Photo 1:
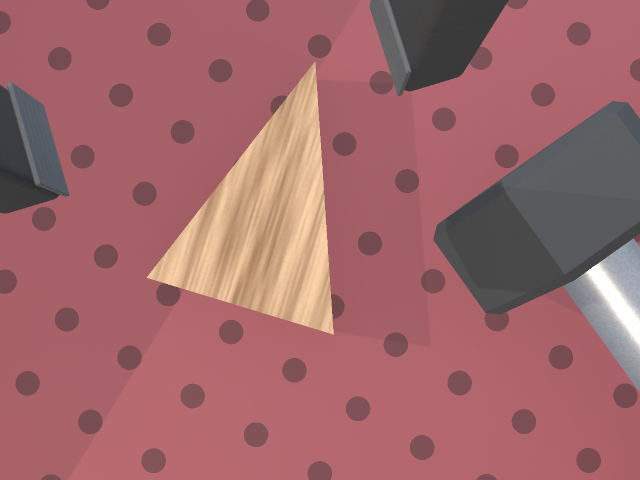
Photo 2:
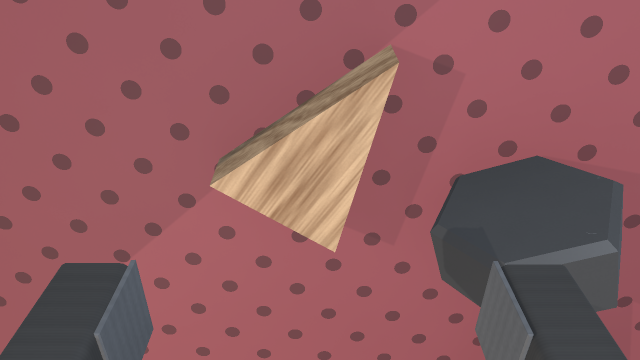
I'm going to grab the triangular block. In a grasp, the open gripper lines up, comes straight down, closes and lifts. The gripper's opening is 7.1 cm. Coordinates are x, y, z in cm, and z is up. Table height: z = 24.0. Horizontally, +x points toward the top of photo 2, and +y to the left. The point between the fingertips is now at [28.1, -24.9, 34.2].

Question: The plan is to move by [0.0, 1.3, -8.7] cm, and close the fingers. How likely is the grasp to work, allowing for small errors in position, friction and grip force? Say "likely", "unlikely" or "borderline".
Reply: borderline
